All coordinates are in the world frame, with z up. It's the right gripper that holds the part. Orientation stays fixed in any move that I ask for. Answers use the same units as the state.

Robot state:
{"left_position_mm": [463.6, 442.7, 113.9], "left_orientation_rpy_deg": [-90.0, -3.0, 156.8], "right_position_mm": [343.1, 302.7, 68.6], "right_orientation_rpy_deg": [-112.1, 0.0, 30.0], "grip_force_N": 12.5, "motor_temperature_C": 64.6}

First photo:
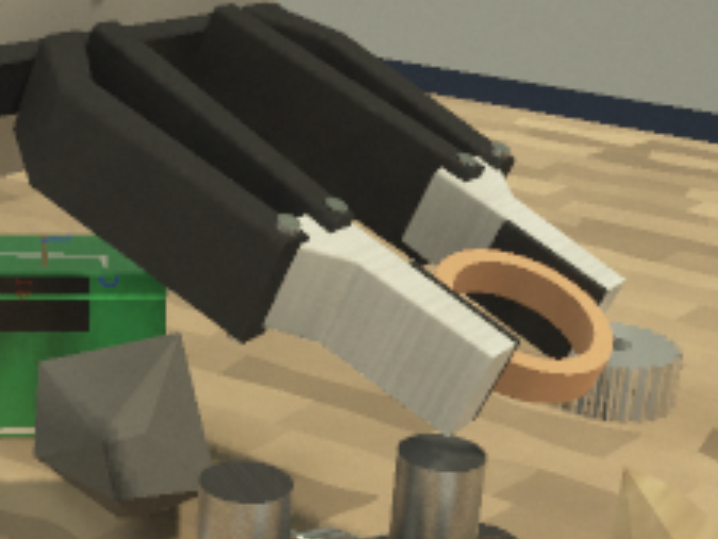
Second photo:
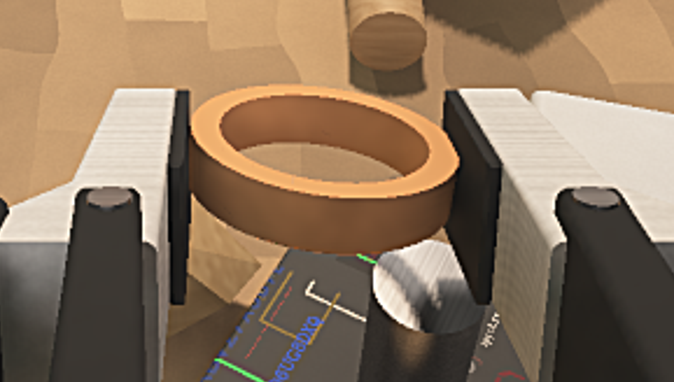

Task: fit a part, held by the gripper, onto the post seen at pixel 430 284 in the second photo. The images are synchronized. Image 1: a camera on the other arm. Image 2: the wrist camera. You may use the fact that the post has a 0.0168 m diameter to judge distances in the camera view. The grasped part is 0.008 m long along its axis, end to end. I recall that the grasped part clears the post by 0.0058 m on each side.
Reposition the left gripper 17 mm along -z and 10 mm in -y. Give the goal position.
[463.6, 432.7, 96.9]
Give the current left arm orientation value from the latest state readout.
[-90.0, -3.0, 156.8]
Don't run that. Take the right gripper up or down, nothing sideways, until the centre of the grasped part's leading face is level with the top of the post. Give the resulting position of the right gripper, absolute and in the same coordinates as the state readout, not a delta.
[343.1, 302.7, 50.1]
